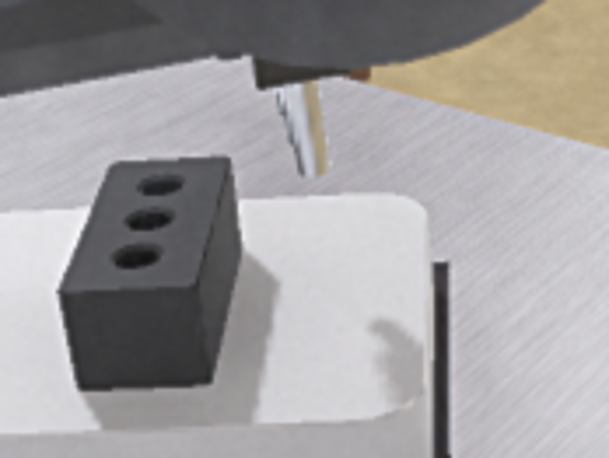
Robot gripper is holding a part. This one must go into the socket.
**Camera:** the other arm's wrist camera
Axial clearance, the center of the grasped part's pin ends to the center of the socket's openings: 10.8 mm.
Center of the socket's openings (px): [149, 218]
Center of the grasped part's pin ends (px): [302, 138]
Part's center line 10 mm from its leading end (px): [292, 76]
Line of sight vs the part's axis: 66.8 degrees
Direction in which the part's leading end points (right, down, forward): [0.14, 0.85, 0.51]
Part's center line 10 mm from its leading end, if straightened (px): [296, 76]
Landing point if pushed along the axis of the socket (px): [309, 202]
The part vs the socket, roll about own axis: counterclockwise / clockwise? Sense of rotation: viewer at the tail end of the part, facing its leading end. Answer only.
Counterclockwise
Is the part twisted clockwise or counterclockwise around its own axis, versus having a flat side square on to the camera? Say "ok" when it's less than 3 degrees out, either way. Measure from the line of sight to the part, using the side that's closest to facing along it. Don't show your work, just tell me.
Counterclockwise
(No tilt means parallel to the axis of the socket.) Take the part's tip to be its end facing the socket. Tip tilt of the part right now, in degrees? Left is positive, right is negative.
-2.9°
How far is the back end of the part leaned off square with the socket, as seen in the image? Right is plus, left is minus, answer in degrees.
-2.9°
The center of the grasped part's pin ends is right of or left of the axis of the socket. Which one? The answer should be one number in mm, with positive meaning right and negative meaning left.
25
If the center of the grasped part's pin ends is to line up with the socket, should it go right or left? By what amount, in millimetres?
Left, 25 mm
